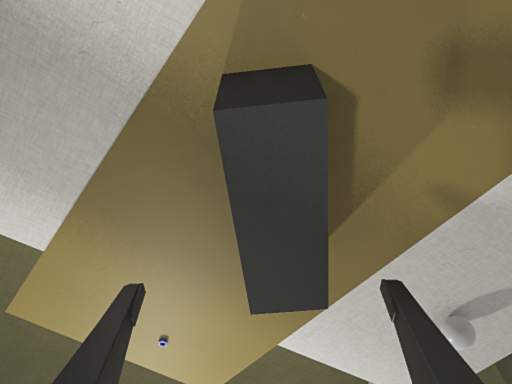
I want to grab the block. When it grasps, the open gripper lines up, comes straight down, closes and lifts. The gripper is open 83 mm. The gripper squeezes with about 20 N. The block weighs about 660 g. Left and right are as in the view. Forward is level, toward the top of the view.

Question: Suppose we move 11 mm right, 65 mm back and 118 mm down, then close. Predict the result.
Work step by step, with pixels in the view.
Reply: Open fingertips: (215, 223) and (332, 221)
Their height above the table: 53 mm
Way in: clear.
The fingers overlap it by 15 mm from their tips.
Width at the pads: 62 mm
Once gripped, the pads press on it about 5° from head-on.
Weight: about 660 g
Center of mass: (278, 198), 7 mm horizontally from the middle of where it's gripped
The pads can hold that.
Answer: It's held firmly, and lifts cleanly.

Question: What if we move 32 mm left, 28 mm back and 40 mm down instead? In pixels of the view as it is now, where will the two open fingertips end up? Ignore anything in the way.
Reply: (108, 263) and (279, 260)

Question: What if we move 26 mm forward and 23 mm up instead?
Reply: (106, 286) and (423, 281)

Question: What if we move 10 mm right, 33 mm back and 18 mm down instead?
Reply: (190, 308) and (377, 305)

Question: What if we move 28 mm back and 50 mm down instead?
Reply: (178, 248) and (342, 245)
